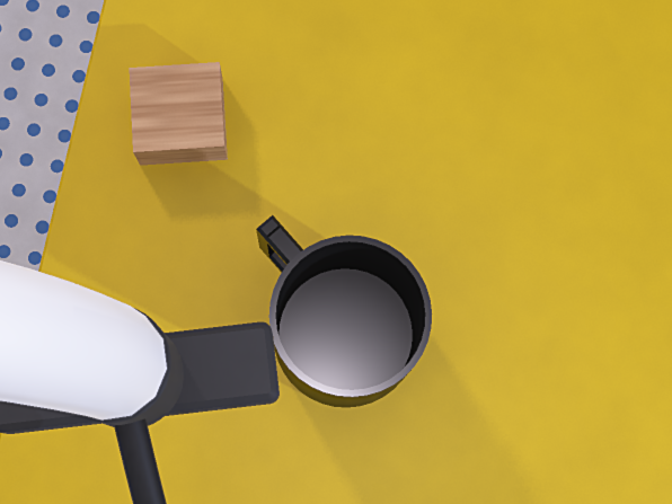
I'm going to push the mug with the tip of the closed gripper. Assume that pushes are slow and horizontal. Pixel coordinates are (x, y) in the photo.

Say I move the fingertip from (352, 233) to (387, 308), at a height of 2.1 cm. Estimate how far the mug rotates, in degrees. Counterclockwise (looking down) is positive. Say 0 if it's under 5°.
-18
